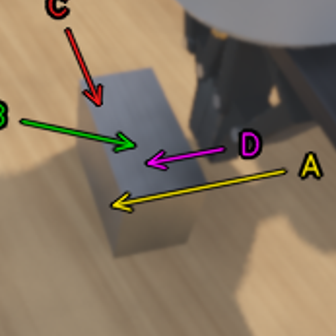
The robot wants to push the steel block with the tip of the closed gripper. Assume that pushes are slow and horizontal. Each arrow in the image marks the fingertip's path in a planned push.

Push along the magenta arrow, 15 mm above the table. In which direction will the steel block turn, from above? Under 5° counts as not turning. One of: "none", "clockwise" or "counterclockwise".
none
